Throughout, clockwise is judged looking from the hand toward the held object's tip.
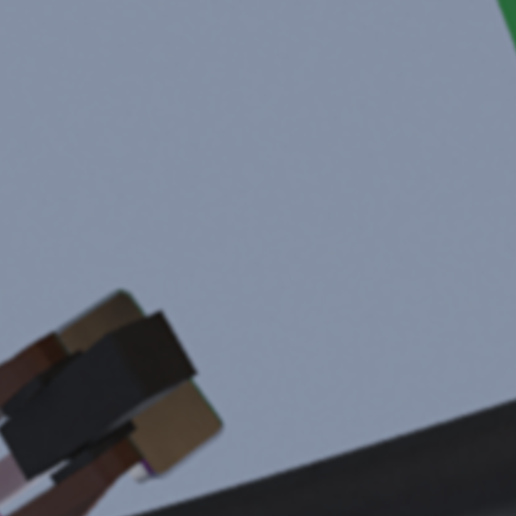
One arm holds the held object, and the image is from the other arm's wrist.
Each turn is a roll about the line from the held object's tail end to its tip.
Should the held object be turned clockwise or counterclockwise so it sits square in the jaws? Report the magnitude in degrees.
clockwise, 6.4°
